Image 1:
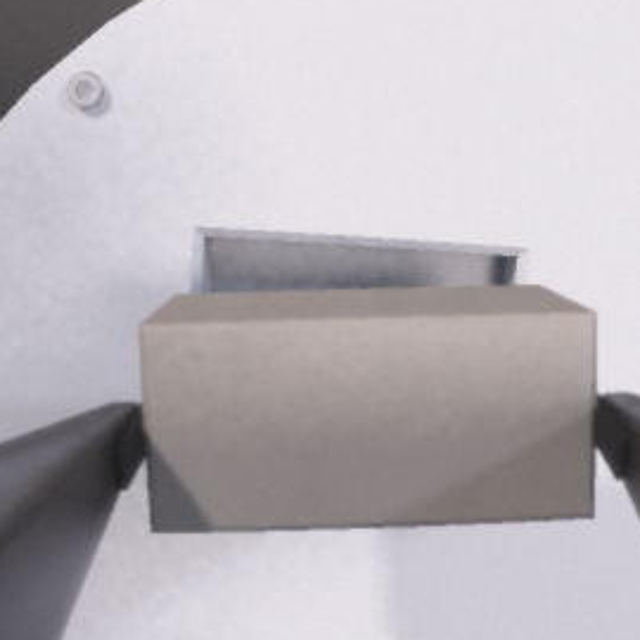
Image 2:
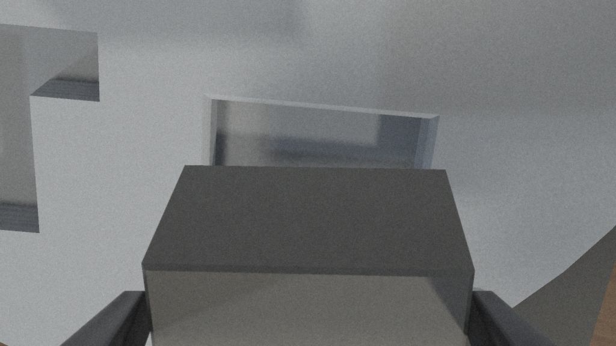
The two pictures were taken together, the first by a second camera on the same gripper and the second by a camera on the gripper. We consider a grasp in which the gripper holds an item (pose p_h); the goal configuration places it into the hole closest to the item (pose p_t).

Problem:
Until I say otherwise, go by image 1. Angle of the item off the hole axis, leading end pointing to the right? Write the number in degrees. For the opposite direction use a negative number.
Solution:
-1
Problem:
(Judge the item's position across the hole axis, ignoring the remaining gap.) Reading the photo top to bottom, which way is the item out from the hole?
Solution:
Toward the bottom
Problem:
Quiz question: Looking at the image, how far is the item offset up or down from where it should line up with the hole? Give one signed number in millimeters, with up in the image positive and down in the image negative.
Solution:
-1 mm
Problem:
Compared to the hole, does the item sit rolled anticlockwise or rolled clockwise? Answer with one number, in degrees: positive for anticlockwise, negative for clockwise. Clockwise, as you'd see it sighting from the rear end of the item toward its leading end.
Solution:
5
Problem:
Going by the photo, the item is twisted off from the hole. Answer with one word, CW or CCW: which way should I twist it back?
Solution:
CW
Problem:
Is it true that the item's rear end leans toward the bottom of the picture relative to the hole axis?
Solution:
no
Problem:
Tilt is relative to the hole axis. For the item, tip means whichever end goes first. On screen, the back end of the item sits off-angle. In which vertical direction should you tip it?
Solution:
Down
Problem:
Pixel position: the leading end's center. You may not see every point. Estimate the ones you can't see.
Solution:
(360, 372)
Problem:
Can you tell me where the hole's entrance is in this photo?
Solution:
(356, 323)
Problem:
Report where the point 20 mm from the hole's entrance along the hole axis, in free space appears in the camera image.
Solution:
(357, 344)
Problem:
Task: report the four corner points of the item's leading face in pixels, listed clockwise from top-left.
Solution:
(182, 299), (532, 289), (532, 443), (190, 454)
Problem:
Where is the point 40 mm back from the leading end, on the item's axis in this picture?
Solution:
(372, 426)
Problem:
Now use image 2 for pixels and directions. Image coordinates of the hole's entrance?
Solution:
(316, 161)
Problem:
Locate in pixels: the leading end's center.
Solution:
(314, 217)
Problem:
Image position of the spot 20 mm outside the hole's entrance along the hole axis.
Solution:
(315, 192)
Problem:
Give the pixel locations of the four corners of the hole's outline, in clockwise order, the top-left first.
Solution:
(210, 101), (431, 121), (415, 217), (207, 199)
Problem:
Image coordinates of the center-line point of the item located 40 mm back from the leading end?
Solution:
(306, 331)
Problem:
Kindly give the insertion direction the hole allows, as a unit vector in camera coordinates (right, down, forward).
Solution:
[0.02, -0.40, 0.91]
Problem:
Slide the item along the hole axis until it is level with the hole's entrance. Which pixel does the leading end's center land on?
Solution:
(315, 156)
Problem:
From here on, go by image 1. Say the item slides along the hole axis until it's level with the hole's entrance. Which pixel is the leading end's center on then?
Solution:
(357, 330)
